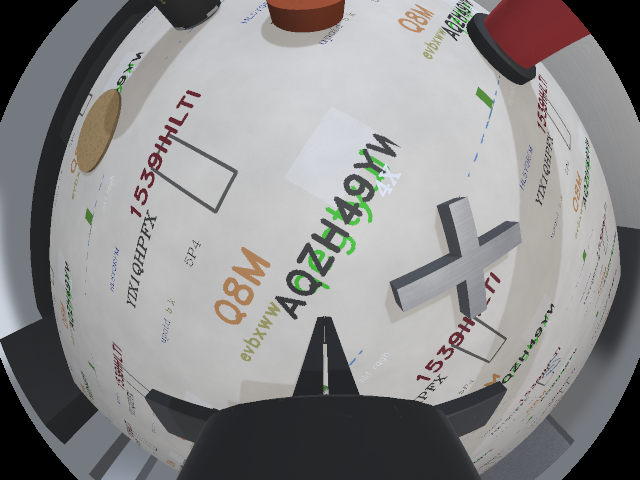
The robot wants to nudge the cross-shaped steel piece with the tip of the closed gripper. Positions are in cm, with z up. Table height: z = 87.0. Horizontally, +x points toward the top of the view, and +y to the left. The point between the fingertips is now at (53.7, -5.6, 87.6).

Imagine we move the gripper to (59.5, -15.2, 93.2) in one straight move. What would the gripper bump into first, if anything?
Nothing

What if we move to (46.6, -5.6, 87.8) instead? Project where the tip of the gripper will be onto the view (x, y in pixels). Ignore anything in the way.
(323, 395)

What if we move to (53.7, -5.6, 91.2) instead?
(325, 352)
